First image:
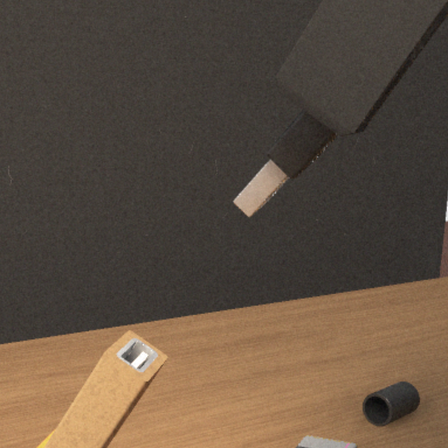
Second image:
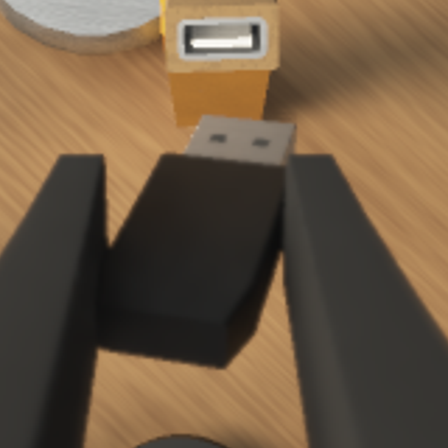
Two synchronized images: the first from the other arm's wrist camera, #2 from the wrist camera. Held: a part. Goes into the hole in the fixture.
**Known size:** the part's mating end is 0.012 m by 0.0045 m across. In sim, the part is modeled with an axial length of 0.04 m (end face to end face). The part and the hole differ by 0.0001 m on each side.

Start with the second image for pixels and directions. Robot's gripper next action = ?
Swing the part's rear end 15° right and 8° closer to the camera, pivoting on its tip. Move the part 2.3 mm left and 2.0 mm closer to the camera. Then push it straight in.

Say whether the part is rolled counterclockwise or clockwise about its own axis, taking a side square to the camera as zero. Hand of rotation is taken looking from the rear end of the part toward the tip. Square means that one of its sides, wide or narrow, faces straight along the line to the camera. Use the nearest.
Counterclockwise

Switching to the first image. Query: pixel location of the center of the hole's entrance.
(137, 354)

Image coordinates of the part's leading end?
(250, 201)

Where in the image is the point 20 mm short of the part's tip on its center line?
(319, 125)

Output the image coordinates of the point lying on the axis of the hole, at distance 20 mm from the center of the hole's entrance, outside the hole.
(187, 279)

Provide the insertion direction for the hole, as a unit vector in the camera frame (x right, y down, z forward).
[-0.53, 0.75, 0.39]

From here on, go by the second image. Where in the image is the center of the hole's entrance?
(222, 38)

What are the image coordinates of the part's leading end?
(249, 134)

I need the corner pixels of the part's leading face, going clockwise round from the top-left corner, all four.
(202, 113), (297, 123), (296, 154), (203, 144)

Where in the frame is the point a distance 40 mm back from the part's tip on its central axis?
(162, 334)

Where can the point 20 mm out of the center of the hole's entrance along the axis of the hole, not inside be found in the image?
(225, 75)

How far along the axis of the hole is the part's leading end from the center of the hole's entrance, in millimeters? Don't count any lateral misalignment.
39.6 mm

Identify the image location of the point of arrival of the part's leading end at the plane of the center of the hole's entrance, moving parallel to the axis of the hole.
(238, 49)

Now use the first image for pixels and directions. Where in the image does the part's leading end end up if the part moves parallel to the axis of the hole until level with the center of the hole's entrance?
(147, 356)

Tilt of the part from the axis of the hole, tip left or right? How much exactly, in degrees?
Left, 8°

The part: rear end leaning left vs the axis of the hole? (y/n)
No
